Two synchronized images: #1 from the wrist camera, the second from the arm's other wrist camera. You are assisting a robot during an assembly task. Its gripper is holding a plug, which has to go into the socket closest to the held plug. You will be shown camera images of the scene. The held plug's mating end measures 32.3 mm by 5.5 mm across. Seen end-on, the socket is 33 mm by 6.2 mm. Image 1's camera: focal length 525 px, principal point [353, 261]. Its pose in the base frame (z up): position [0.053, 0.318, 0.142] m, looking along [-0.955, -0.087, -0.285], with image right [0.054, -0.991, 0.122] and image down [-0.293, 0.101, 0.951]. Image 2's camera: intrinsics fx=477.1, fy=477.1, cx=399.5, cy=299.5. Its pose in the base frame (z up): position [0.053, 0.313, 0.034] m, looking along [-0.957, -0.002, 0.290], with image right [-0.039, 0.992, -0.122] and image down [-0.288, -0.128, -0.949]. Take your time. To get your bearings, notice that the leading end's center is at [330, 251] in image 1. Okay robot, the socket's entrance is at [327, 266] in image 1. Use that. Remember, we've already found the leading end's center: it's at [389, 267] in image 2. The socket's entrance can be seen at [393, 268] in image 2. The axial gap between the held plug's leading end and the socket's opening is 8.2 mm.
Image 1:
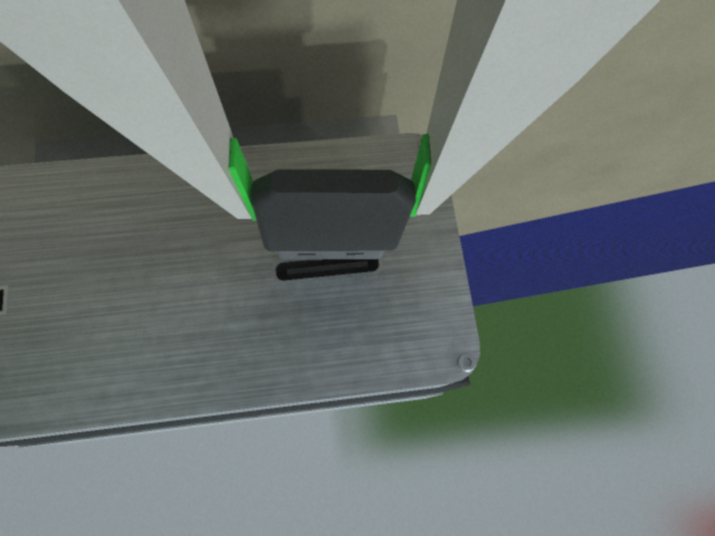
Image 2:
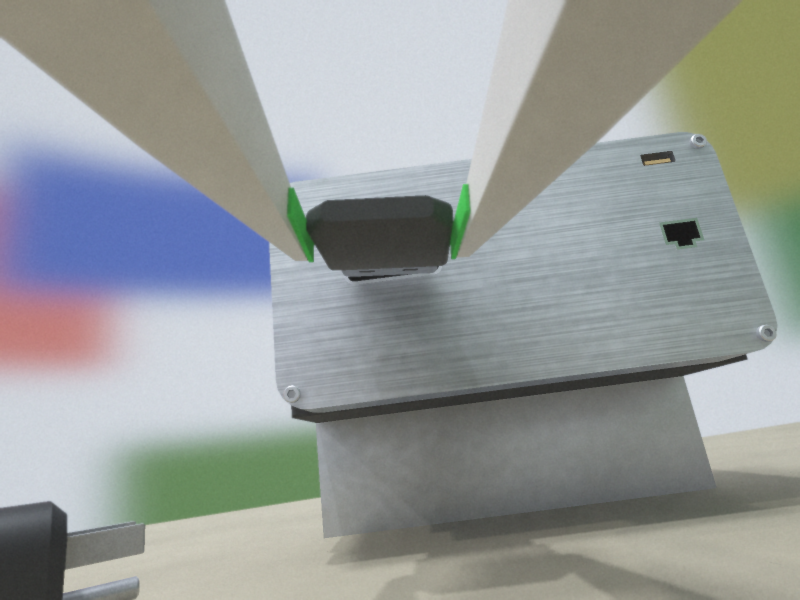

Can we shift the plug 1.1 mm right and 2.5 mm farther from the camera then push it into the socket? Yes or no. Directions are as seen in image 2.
No. Turn the plug 5° counterclockwise, as seen from its back end. Then make that move, and slide it straight in.
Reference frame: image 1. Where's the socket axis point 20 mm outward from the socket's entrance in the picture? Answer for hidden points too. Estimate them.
[328, 246]
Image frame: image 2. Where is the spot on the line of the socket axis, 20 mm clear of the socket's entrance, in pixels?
[389, 246]
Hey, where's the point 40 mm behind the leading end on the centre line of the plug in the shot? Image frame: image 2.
[378, 217]
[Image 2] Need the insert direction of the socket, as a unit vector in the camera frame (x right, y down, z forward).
[0.04, 0.29, 0.96]
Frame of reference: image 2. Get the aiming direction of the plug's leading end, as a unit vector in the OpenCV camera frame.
[0.05, 0.26, 0.97]
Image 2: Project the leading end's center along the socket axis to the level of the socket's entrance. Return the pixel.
[390, 275]
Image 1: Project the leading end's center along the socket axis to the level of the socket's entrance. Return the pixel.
[330, 259]
